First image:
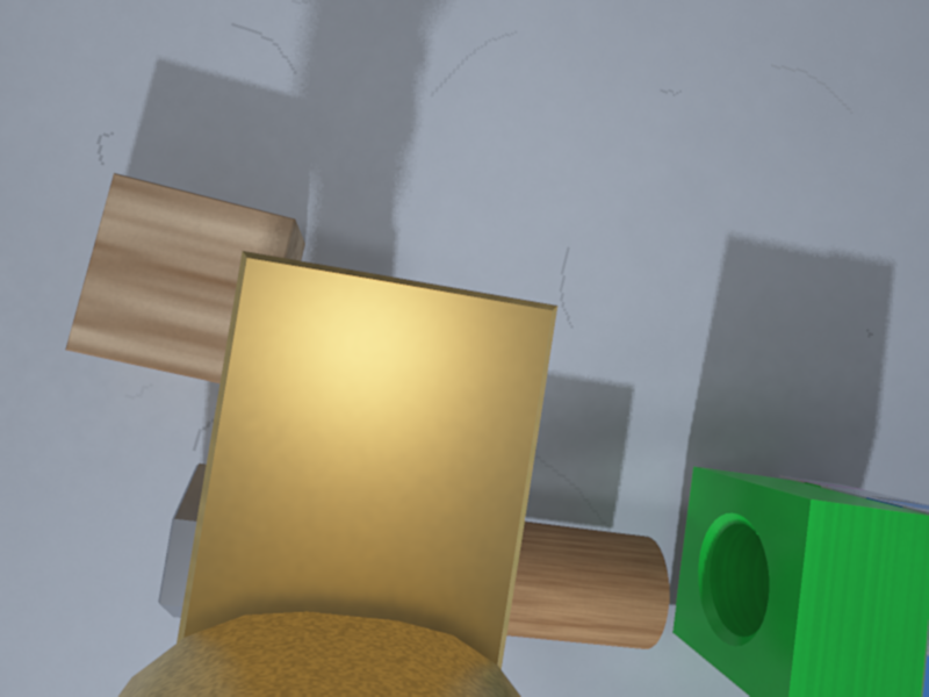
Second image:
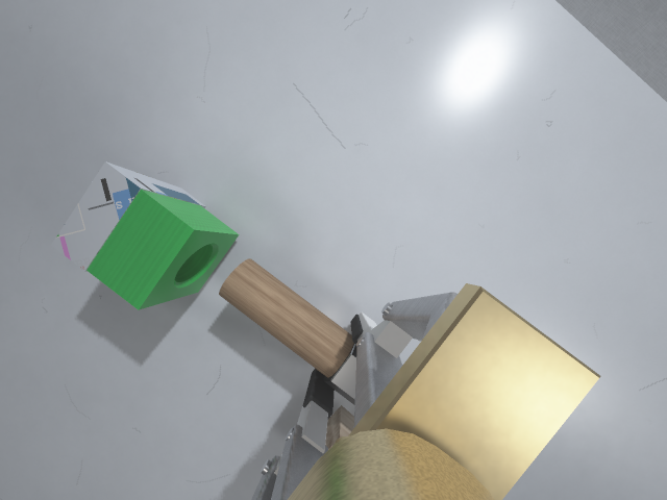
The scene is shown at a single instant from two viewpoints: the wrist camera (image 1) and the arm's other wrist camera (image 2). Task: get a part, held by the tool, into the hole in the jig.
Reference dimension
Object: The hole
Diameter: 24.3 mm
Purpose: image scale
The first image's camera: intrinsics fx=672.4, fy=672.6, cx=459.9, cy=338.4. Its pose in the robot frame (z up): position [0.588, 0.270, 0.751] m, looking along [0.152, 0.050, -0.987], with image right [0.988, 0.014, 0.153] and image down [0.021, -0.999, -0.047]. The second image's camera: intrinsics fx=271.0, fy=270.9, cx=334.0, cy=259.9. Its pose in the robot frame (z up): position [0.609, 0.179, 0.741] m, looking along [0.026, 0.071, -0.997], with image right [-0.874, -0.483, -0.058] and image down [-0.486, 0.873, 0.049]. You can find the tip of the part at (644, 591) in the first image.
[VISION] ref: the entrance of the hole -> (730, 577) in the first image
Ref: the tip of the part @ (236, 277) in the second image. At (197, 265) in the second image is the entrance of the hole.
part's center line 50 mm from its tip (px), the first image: (426, 566)
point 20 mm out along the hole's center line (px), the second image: (228, 289)
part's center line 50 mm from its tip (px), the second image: (313, 335)
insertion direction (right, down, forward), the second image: [-0.80, -0.60, 0.02]
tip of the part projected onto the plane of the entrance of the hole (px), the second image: (208, 255)
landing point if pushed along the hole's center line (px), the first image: (718, 599)

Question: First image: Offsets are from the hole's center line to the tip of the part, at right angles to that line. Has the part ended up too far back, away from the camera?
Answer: Yes

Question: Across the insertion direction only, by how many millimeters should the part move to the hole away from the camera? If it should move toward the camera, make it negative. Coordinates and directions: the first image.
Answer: -4.9 mm

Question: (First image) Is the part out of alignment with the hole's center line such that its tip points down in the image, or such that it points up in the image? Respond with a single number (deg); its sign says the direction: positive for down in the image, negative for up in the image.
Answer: 0

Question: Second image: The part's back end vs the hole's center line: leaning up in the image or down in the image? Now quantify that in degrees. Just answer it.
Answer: 0 deg

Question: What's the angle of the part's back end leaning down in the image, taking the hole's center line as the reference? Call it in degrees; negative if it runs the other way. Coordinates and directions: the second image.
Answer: 0

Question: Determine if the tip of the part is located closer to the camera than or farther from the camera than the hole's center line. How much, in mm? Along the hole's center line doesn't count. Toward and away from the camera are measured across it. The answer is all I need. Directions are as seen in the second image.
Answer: farther, 1.2 mm
